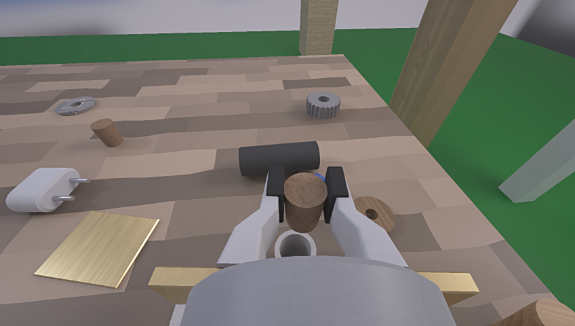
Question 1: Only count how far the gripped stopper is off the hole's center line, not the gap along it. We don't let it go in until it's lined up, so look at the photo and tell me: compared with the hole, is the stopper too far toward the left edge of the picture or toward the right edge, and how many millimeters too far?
Toward the right edge, 2.2 mm

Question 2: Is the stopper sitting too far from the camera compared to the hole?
Yes

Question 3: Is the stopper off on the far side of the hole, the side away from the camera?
Yes
